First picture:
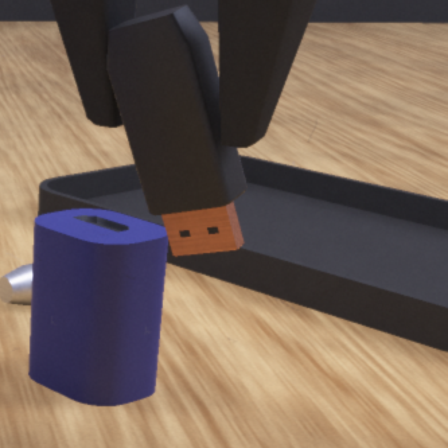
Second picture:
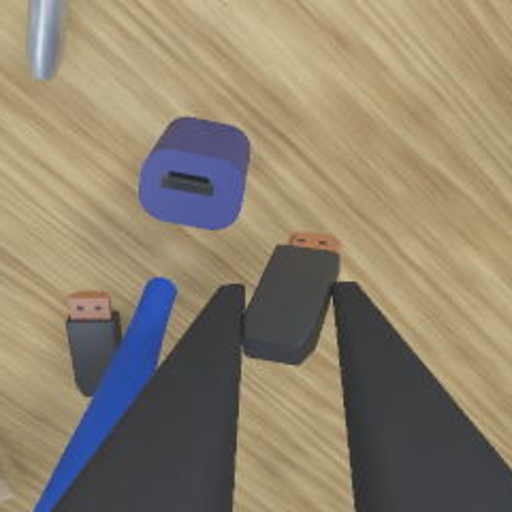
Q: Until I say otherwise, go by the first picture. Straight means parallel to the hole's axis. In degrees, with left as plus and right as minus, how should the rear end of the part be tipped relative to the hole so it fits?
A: -20°
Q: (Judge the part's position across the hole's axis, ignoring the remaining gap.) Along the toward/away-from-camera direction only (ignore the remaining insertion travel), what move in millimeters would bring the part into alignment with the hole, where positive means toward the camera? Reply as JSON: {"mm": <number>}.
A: {"mm": -32}
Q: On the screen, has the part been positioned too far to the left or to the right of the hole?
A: It has been positioned too far to the right.
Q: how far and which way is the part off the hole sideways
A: 22 mm right
